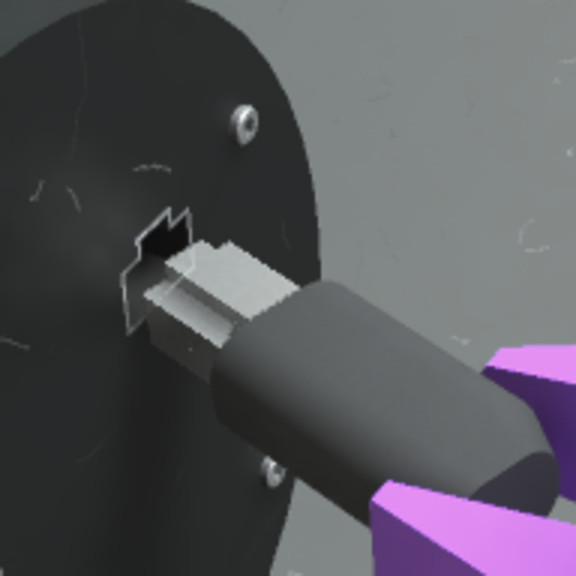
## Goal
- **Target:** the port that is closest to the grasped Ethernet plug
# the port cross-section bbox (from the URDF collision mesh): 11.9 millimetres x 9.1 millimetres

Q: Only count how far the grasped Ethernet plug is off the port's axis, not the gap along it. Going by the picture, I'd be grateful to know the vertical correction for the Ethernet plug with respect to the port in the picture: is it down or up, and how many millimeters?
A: Up, 1 mm
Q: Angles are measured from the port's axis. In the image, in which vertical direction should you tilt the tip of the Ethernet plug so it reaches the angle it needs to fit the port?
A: Down
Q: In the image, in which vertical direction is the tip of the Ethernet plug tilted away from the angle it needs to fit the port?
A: Up
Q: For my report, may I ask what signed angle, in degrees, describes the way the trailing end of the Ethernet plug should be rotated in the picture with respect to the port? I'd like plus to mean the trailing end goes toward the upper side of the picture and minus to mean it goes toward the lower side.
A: +12°
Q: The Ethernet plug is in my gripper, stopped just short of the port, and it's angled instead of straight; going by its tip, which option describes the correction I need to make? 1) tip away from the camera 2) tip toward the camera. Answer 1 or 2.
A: 2
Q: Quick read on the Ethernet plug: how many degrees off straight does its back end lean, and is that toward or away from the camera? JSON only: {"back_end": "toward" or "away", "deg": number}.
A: {"back_end": "toward", "deg": 16}
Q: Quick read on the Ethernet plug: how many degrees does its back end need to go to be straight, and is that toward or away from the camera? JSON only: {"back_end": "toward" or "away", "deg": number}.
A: {"back_end": "away", "deg": 16}
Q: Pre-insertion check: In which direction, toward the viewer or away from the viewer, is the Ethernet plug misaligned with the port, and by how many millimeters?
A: Away from the viewer, 3 mm
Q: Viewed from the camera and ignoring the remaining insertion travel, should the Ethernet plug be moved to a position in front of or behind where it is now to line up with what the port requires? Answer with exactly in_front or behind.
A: in_front
